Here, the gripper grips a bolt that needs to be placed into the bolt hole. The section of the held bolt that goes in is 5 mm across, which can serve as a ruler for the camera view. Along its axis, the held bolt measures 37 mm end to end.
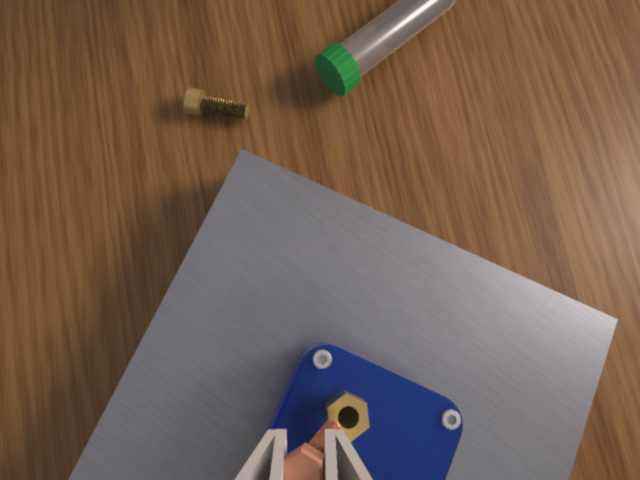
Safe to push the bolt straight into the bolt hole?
No. Swing the bolt's rear end 13° to the right, pivoting on its leading end. Move the bolt 6 mm to the right and 1 mm toward the top of the picture. Then push it straight in.
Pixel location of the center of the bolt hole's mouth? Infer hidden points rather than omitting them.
[348, 417]
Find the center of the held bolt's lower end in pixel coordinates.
[331, 429]
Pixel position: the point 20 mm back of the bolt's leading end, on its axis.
[318, 449]
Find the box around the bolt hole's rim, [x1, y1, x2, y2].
[337, 406, 359, 428]
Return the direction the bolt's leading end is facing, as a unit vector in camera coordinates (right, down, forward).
[0.18, 0.18, 0.97]
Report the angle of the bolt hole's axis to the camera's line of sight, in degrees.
12°
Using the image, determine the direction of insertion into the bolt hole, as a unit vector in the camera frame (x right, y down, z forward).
[-0.06, 0.20, 0.98]
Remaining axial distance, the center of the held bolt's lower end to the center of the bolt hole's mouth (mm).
Unclear when looking along the axis: about 1 to 16 mm. A side view would help.
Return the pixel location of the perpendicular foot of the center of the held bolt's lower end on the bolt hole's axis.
[353, 424]
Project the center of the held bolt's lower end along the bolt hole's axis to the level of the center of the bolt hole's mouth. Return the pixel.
[328, 421]
